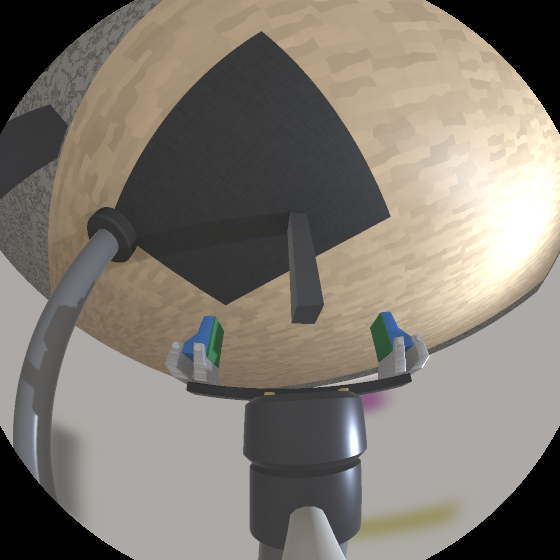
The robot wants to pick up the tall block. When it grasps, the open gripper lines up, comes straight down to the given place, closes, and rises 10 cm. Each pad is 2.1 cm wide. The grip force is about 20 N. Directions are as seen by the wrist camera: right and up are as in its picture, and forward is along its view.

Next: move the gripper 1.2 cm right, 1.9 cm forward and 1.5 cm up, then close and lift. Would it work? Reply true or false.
true

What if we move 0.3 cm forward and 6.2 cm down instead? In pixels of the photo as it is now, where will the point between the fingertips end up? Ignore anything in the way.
(297, 400)

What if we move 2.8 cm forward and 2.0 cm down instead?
(296, 341)

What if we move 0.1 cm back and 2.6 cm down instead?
(299, 360)
